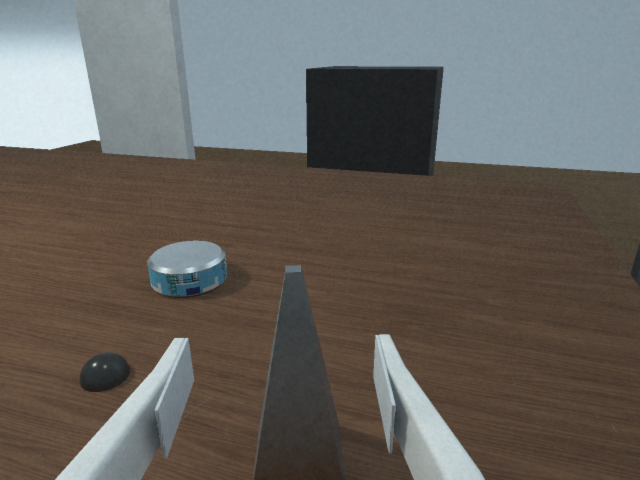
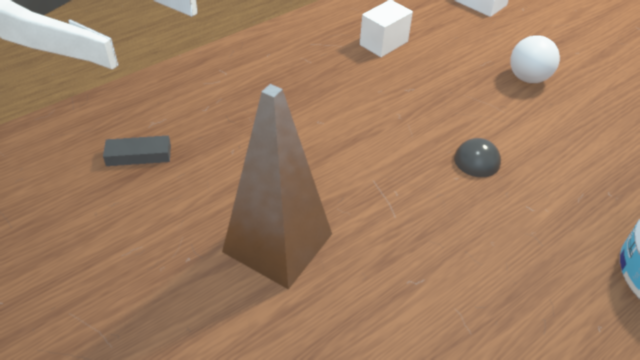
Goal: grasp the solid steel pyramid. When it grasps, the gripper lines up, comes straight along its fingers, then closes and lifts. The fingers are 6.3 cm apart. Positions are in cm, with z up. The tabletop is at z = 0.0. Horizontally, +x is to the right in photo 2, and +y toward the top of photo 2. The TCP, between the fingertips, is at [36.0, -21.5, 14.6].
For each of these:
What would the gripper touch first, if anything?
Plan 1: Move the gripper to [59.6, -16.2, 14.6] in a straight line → Nothing
